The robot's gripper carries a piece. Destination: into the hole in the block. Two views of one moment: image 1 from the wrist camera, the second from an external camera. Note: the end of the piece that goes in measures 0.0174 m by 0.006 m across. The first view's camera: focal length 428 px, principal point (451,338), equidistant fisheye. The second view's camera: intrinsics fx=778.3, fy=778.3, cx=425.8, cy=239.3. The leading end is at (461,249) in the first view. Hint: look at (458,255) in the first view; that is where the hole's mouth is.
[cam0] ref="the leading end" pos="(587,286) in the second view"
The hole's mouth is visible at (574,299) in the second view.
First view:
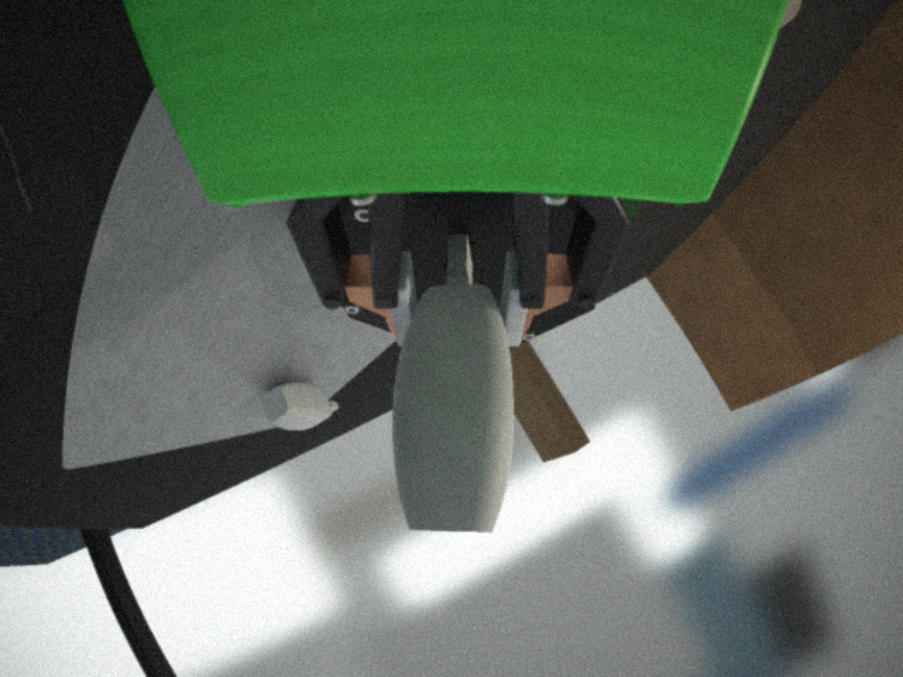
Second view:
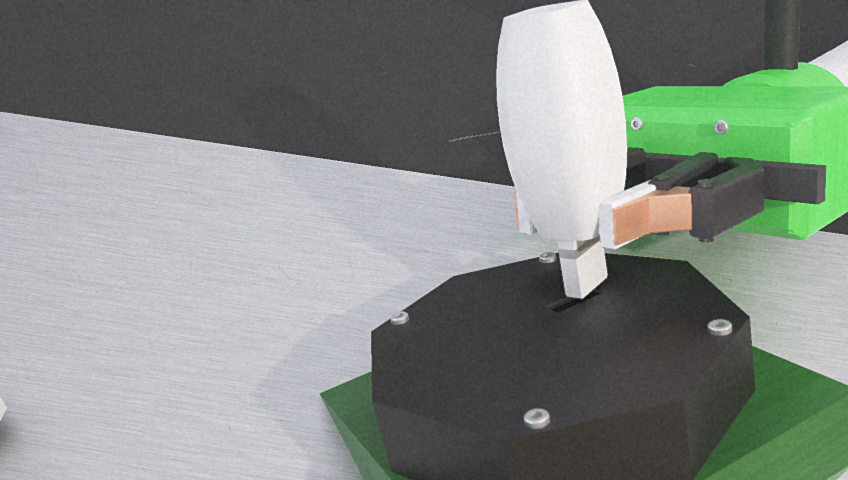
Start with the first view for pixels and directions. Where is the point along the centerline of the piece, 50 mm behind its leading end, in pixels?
(457,387)
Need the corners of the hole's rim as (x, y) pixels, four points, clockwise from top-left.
(456,239), (473,242), (459,270), (443,267)
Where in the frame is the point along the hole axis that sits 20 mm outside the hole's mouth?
(456,303)
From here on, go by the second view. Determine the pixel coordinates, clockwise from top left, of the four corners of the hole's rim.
(547,306), (589,287), (601,292), (558,311)
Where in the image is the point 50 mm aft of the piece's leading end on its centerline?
(565,142)
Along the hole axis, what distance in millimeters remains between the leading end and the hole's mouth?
2.0 mm
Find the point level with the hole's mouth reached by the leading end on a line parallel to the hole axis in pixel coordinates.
(588,292)
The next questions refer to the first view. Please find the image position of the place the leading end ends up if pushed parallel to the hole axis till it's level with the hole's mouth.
(461,245)
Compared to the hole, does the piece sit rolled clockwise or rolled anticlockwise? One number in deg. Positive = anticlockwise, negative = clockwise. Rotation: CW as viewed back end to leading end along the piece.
23
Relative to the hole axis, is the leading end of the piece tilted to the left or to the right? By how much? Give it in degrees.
0 degrees
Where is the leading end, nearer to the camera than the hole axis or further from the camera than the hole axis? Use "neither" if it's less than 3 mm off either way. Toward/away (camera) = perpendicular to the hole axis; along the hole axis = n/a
nearer
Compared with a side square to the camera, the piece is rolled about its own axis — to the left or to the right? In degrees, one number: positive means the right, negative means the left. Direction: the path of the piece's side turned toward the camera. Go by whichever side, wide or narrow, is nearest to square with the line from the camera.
-8
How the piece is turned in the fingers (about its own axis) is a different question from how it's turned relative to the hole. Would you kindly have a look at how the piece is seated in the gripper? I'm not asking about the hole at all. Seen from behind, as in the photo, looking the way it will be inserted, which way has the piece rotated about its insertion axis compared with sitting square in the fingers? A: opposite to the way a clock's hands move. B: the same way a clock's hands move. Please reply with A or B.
A
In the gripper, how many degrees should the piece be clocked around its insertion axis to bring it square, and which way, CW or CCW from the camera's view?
7° CW
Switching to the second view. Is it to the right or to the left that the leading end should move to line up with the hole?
left
